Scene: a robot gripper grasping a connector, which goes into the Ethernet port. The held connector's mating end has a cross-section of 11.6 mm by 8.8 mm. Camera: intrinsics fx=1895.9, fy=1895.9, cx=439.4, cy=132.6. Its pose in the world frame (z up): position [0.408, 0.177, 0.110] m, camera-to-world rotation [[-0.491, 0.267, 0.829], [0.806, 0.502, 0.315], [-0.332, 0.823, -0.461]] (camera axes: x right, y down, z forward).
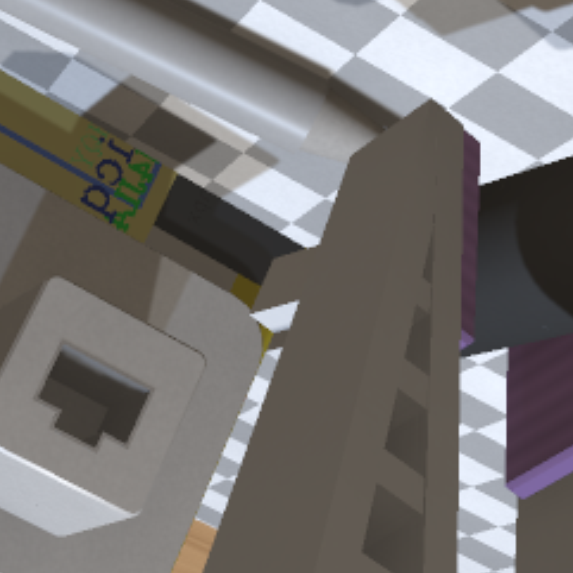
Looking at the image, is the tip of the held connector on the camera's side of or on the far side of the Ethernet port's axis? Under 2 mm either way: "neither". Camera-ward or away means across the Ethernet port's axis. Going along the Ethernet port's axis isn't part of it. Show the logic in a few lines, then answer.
Tip at (302, 318), Ethernet port at (94, 394)
Gap along the axis ≈ 52.1 mm
Pushed straight in, it lands at (118, 398)
Its miss has a component of 20.0 px away from the camera
Scale that way ≈ 7.83 px/mm
Offset = 20.0 / 7.83 = 2.6 mm
=> far side
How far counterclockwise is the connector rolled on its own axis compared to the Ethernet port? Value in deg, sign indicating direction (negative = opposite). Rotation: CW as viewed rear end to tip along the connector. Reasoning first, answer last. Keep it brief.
Across its tip, its midline runs from (286, 356) to (317, 282)
Matched to the Ethernet port, that would run from (288, 357) to (316, 281)
So it's rolled about 2° clockwise
=> -2
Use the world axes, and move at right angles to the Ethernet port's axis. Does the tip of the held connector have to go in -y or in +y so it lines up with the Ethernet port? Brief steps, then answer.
Move down in the image ≈ -1.6 mm, along [0.00, 0.77, 0.64]
Move away from the camera ≈ -2.6 mm, along [0.00, 0.64, -0.77]
y: -1.6 × 0.77 + -2.6 × 0.64 = -2.9 mm
=> -y
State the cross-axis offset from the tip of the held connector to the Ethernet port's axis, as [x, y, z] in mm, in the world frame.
[0.0, -2.9, 0.9]
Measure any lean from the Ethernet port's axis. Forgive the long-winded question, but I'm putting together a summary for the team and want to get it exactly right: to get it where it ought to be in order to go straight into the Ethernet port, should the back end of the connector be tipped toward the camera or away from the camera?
Toward
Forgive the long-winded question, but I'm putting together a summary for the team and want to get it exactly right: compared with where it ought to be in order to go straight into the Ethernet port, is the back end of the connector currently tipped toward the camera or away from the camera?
Away
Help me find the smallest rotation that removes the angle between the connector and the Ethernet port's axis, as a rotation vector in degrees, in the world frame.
[0, 5, 11]
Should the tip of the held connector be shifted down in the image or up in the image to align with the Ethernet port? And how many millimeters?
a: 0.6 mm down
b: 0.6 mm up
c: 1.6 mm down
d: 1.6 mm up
d
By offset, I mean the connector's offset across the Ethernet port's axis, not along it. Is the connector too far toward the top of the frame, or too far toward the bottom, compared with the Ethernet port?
Too far toward the bottom
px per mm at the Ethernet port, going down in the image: 8.3
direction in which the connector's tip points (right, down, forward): [-0.66, 0.23, 0.71]
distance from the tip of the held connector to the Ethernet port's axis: 3.0 mm
